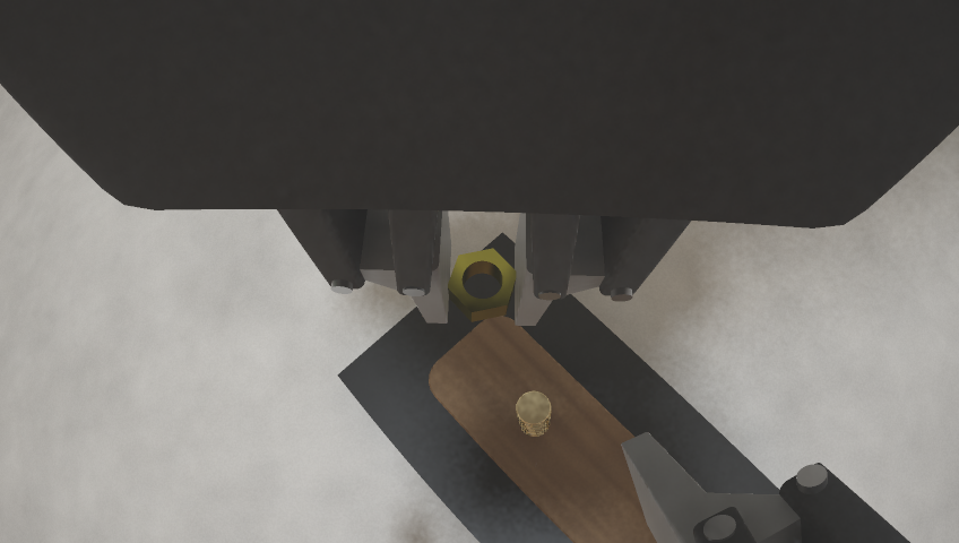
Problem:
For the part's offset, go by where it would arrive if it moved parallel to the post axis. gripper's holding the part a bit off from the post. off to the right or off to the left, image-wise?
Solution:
to the left
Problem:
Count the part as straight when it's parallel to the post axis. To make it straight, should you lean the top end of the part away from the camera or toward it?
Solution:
away
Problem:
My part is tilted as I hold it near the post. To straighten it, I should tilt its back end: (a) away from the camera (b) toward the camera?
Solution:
a
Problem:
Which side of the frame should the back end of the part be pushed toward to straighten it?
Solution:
Left
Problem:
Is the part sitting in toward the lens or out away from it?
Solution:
out
